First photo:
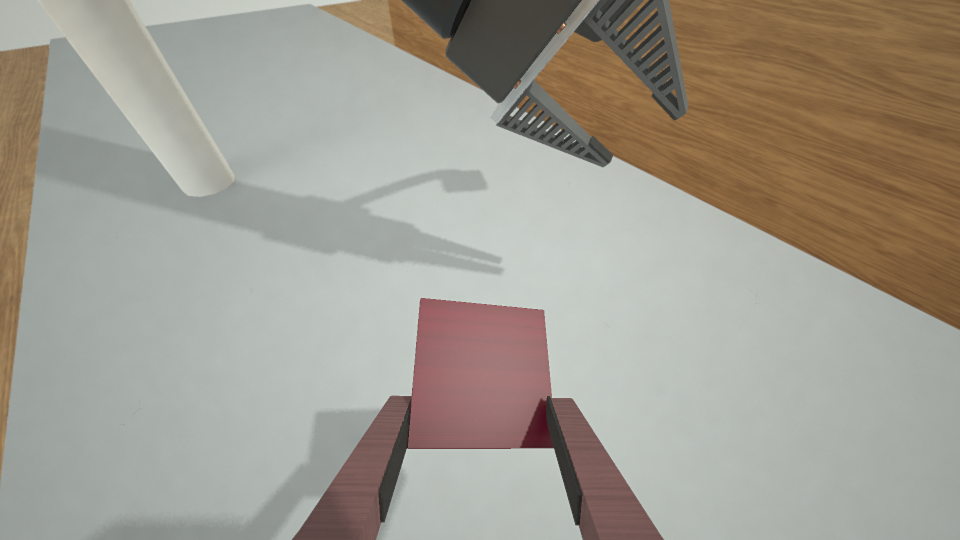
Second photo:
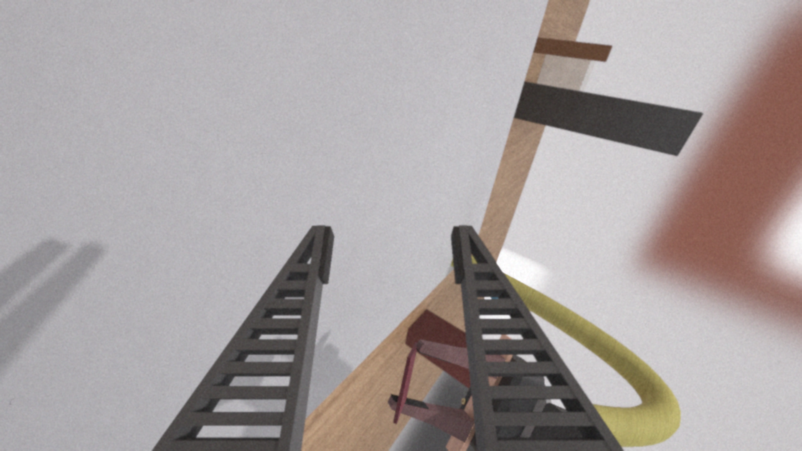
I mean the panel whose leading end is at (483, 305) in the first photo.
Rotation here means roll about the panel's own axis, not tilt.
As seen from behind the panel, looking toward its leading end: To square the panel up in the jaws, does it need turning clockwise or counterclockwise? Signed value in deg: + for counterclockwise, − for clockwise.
+15
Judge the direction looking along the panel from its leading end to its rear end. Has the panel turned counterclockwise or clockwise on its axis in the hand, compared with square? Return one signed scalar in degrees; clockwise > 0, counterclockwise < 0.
-15
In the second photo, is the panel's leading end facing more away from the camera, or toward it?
Toward
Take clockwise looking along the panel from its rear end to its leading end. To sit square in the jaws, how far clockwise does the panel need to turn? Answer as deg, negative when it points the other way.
-15
